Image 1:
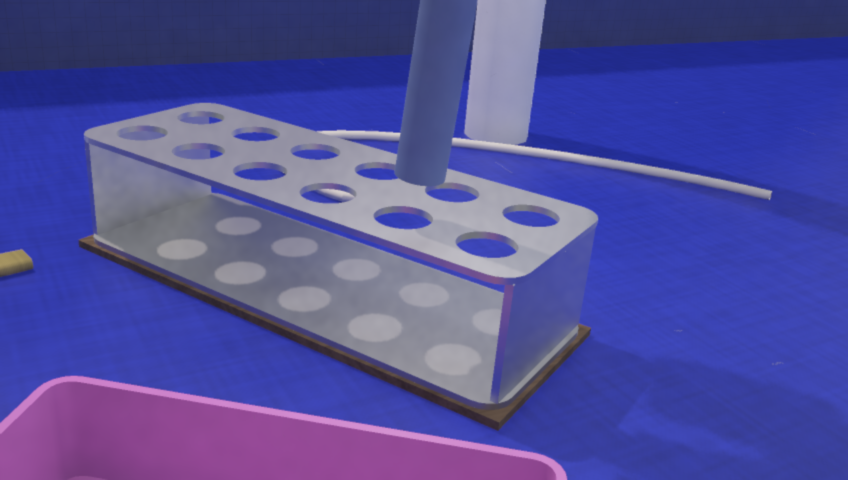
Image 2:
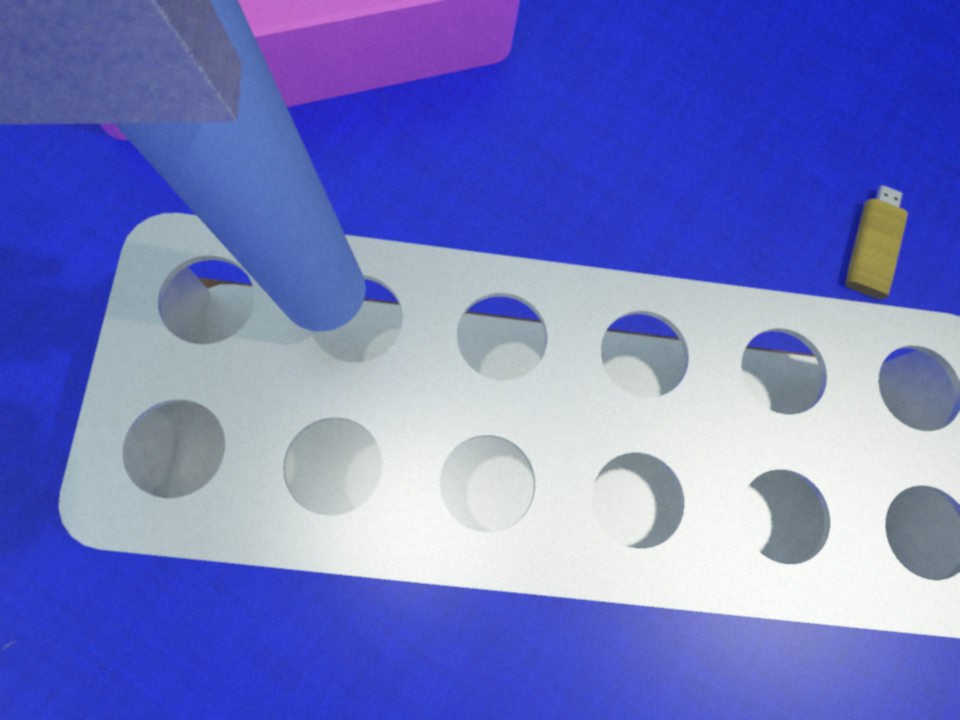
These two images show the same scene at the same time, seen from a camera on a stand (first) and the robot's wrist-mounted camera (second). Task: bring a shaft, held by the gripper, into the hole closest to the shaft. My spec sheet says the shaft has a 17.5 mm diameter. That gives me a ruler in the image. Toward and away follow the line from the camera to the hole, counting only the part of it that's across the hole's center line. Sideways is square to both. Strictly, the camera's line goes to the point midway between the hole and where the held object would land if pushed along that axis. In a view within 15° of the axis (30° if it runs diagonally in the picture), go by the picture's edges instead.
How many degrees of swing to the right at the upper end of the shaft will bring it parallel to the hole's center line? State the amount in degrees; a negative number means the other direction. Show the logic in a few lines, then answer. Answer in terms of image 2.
Tip at [322, 290]
50 mm back along its center line: [238, 162]
If it were straight, that would be at [271, 161]
The difference has a component of 31.2 px to the left
At about 7.72 px/mm, that's 31.2 / 7.72 = 4.0 mm
Its upper end leans asin(4.0 / 50) = 5° that way, so its tip points to the right
Answer: 5
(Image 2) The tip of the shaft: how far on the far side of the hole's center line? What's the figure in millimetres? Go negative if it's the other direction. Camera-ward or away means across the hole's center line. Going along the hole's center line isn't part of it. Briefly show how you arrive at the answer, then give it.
Image 2: tip at [322, 290], hole at [356, 317]
Image 1: tip at [419, 175], hole at [403, 217]
Let g be the gap along the axis, d the offset away from image 2's camera, and s the offset to the right in image 2
s ≈ -4.9 mm
In image 2 it looks 7.2 mm out along the axis: 0.31 g + 0.95 d + 0.05 s = 7.2
In image 1 it looks 14.4 mm out along the axis: 0.92 g - 0.38 d + 0.04 s = 14.4
Solving: g = 16.8 mm, d = 2.3 mm
Answer: 2.3
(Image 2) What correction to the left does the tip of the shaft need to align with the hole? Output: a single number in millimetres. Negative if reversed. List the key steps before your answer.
Tip at [322, 290], hole at [356, 317]
Gap along the axis ≈ 16.8 mm
Pushed straight in, it lands at [332, 315]
Its miss has a component of 21.7 px to the left
Scale that way ≈ 4.47 px/mm
Offset = 21.7 / 4.47 = 4.9 mm
Answer: -4.9
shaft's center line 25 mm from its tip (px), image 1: [431, 105]
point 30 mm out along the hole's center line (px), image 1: [409, 135]
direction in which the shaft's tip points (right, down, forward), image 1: [-0.15, 0.89, 0.44]
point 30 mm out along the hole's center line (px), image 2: [341, 268]
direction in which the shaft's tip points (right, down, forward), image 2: [0.00, 0.24, 0.97]
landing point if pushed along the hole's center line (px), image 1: [416, 221]
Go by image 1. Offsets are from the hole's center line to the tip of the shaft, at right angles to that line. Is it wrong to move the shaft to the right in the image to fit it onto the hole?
Yes
